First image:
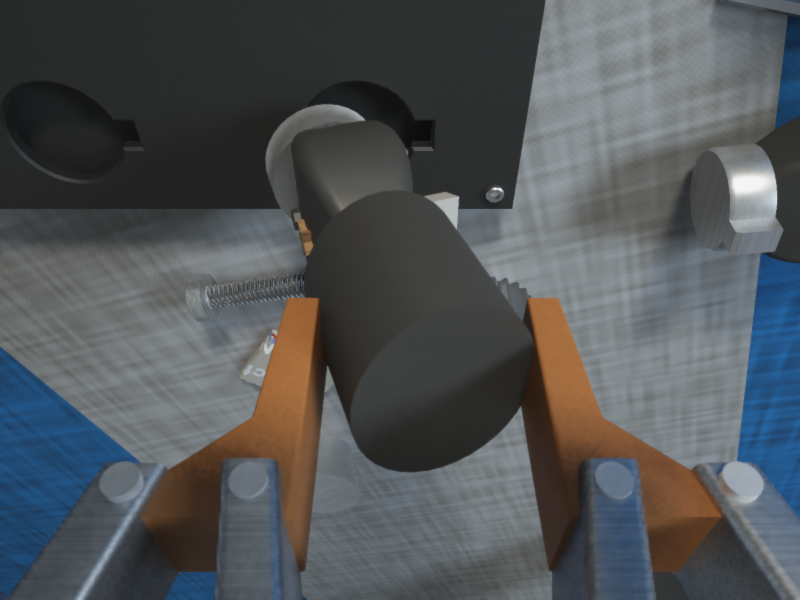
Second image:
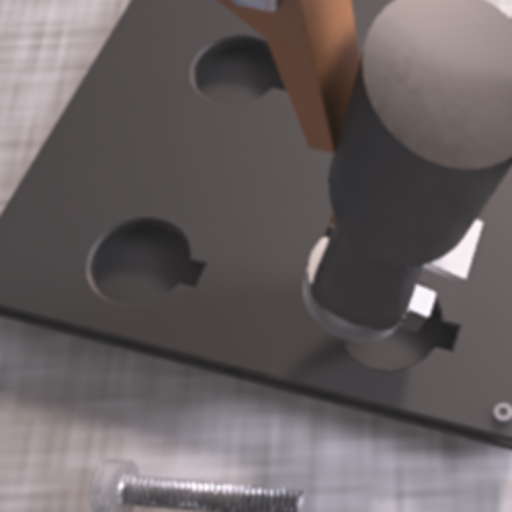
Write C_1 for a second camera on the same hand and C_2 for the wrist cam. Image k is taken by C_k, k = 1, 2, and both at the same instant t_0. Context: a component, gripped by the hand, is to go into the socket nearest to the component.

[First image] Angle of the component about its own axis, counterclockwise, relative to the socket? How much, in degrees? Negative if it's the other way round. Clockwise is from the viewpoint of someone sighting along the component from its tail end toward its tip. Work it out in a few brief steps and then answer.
Across its tip, its midline runs from (259, 168) to (381, 146)
Matched to the socket, that would run from (259, 168) to (381, 146)
So it's rolled about 0°
So: 0

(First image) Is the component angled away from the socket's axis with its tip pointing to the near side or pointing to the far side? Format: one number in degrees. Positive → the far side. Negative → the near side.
7

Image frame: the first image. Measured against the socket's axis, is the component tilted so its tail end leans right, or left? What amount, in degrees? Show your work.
Tip at (321, 157)
50 mm back along its center line: (387, 285)
If it were straight, that would be at (298, 309)
The difference has a component of 85.9 px right
At about 5.5 px/mm, that's 85.9 / 5.5 = 15.6 mm
Its tail end leans asin(15.6 / 50) = 18° that way, so its tip points left
So: 18° right
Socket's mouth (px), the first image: (359, 135)
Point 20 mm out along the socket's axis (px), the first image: (355, 182)
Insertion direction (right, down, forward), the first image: [0.00, -0.72, 0.70]
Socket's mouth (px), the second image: (390, 322)
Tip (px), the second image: (355, 295)
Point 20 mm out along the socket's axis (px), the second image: (382, 284)
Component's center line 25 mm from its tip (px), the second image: (378, 245)
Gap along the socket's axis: 10.1 mm
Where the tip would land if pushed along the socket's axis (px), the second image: (360, 314)
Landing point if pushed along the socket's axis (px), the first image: (325, 134)

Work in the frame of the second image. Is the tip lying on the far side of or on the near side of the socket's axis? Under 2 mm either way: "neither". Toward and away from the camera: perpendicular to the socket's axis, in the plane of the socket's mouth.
Far side

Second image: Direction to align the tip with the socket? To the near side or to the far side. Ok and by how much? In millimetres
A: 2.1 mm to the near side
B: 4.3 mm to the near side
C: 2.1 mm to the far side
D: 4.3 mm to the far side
B

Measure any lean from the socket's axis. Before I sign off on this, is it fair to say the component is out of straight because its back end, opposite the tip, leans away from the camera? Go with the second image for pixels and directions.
No

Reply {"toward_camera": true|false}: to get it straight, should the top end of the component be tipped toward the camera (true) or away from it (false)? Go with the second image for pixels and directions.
{"toward_camera": false}
